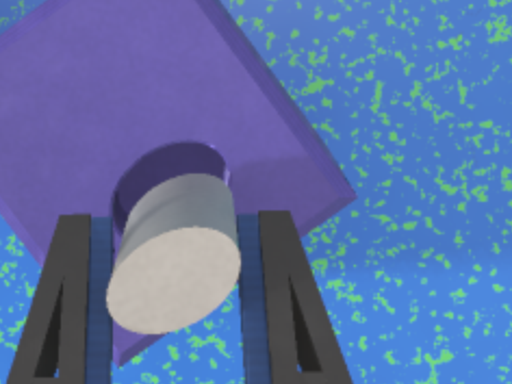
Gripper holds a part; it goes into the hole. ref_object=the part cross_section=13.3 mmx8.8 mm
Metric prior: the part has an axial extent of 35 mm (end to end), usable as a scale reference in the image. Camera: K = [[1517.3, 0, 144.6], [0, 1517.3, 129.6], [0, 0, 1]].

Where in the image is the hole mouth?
[170, 194]
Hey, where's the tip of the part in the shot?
[179, 216]
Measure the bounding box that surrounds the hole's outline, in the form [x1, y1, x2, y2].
[112, 142, 228, 245]
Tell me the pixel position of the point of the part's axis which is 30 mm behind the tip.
[174, 269]
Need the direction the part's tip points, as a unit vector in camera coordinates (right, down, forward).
[0.04, -0.11, 0.99]
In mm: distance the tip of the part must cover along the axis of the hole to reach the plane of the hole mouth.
Unclear when looking along the axis: roughly 0 to 15 mm. A look from the side would help.
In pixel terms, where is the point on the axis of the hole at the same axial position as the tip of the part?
[169, 202]
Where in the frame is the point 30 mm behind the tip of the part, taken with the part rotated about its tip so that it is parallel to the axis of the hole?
[178, 278]
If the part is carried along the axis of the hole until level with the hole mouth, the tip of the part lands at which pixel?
[179, 207]
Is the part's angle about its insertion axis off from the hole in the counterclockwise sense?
No.
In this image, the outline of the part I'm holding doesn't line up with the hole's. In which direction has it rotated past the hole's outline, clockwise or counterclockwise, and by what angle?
Clockwise, 6.8°.
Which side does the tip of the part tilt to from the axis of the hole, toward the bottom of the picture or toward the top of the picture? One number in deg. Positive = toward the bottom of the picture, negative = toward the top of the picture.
1.7
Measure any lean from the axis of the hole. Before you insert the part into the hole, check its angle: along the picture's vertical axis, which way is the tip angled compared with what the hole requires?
Down
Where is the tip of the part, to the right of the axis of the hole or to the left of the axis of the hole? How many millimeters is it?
right, 1 mm
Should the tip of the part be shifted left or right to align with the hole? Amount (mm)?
left, 1 mm
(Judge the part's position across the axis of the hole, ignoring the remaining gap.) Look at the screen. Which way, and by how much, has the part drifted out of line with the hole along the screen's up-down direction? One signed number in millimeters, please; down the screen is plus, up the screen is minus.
+2 mm
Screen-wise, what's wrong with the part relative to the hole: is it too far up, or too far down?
It's too far down on the screen.
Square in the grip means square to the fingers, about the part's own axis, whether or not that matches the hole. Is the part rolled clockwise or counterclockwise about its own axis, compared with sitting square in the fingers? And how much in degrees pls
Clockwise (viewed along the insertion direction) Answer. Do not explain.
counterclockwise, 28.4°
